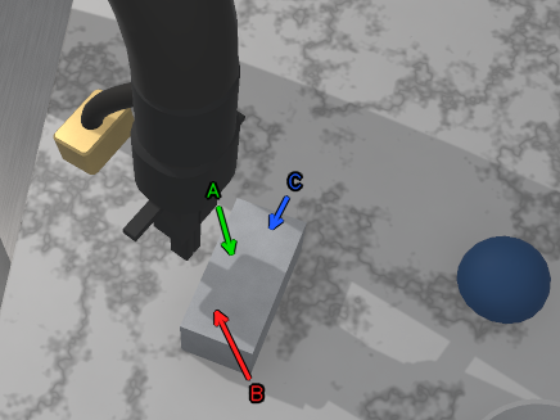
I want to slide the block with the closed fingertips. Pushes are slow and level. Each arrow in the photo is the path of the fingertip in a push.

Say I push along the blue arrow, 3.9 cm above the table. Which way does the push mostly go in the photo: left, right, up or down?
down

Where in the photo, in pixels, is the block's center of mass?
(243, 286)

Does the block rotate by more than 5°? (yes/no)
no
